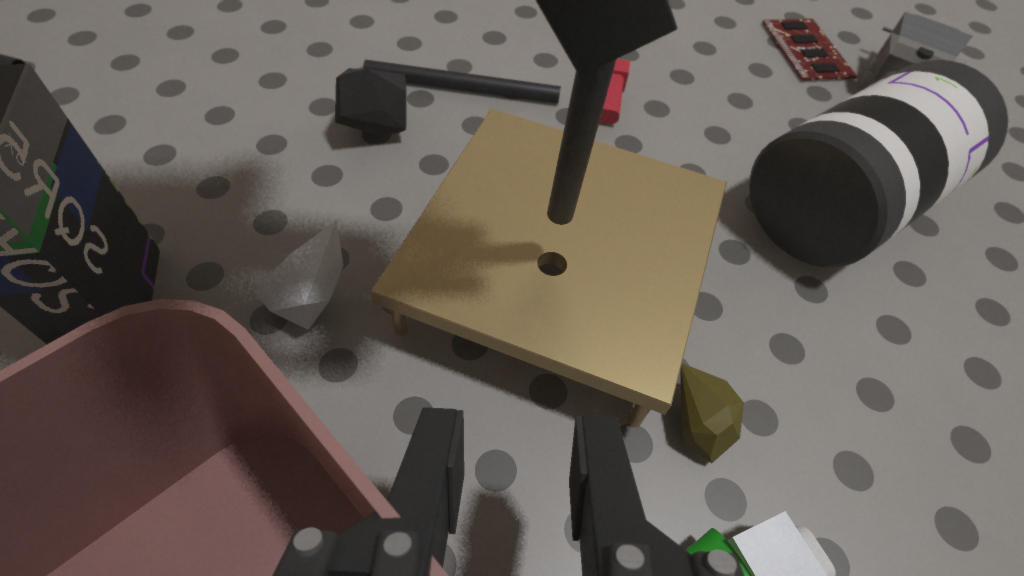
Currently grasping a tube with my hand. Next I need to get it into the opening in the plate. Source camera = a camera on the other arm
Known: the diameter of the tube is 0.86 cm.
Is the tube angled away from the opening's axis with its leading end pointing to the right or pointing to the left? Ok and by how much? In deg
left, 1.3 degrees
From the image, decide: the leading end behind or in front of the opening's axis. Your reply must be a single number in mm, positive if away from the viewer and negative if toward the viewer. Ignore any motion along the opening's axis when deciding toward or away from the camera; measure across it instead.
+3.6
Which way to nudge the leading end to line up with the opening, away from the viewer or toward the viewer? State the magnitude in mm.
toward, 3.6 mm
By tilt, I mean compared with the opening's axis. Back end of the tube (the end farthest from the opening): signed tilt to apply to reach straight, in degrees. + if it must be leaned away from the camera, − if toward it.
5.9°
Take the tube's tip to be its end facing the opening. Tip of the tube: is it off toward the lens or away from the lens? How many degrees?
Away from the lens, 5.9°
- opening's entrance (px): (552, 263)
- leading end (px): (560, 213)
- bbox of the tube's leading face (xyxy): [547, 202, 573, 224]
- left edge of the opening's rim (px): (537, 260)
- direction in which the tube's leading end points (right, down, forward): [-0.07, 0.48, 0.88]
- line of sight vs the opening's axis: 37.7 degrees
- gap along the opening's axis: 21.7 mm
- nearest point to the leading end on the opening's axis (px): (560, 222)
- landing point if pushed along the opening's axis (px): (552, 255)
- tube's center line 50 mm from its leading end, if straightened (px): (587, 79)
